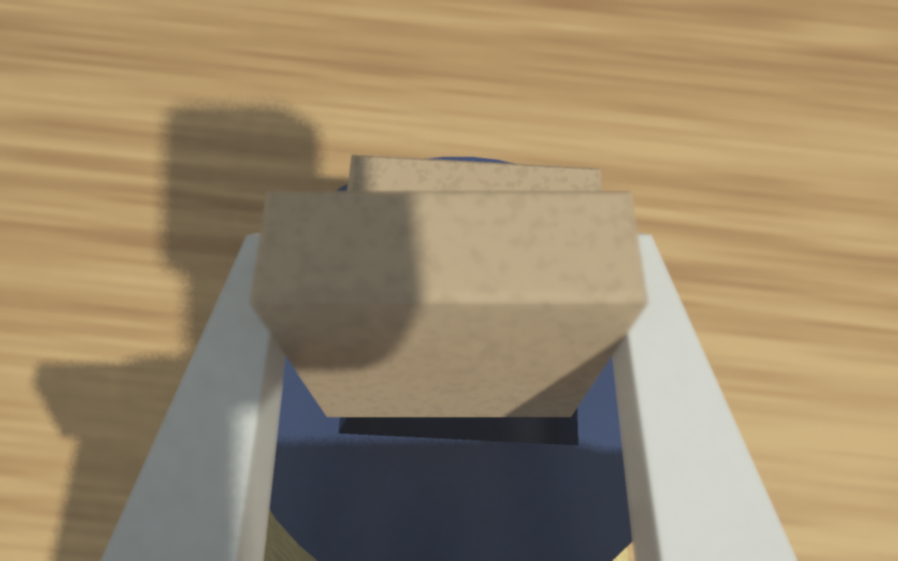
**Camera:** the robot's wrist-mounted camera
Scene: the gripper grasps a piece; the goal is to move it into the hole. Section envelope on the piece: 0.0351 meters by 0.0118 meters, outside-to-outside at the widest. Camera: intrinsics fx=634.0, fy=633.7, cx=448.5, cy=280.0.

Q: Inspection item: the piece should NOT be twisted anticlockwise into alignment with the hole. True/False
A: True

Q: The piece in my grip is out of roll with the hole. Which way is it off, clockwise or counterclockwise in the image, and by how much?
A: Counterclockwise, by 2°.

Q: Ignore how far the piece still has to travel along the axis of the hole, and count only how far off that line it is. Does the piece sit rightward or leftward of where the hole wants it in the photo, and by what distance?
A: Leftward, 2.1 mm

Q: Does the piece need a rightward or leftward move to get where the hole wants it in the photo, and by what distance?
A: Rightward, 2.1 mm

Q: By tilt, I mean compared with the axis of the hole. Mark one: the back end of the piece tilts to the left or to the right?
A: left

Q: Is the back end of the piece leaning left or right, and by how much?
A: Left, 2°

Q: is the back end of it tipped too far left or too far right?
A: left

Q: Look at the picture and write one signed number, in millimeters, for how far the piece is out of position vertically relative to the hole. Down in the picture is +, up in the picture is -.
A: -0.6 mm

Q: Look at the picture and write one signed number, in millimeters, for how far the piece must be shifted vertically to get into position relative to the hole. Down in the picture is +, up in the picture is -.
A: +0.6 mm

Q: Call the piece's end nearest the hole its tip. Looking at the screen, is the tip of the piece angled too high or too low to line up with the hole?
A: Too low
